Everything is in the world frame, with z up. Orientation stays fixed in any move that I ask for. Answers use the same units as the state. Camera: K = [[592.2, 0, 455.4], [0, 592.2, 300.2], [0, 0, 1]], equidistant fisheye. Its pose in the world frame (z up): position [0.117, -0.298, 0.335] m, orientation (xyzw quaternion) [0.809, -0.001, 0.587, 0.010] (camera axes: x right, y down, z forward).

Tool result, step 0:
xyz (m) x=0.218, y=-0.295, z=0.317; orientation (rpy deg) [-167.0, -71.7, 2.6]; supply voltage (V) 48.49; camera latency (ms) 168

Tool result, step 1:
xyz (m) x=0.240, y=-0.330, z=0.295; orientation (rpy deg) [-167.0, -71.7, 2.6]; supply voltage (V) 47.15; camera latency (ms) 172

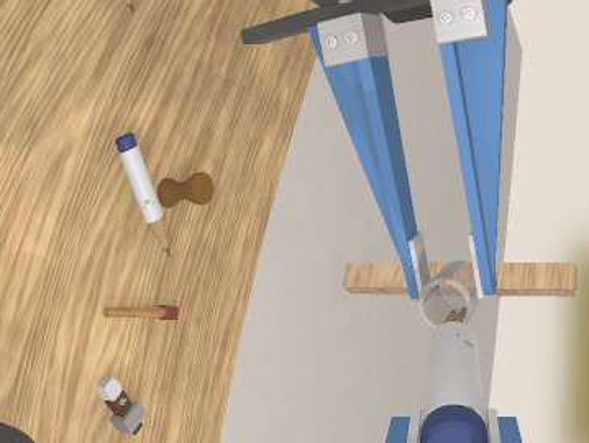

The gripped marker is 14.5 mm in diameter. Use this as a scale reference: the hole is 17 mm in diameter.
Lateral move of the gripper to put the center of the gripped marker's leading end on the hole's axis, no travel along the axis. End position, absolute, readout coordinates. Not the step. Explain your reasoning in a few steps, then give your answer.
Now at x=0.240, y=-0.330, z=0.295
Move by x=0.000, y=0.000, z=-0.005
x: 0.240 + 0.000 = 0.240
y: -0.330 + 0.000 = -0.330
z: 0.295 - 0.005 = 0.290
=> x=0.240, y=-0.330, z=0.290
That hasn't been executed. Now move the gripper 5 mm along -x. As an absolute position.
x=0.235, y=-0.330, z=0.295
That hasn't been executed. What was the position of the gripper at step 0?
x=0.218, y=-0.295, z=0.317
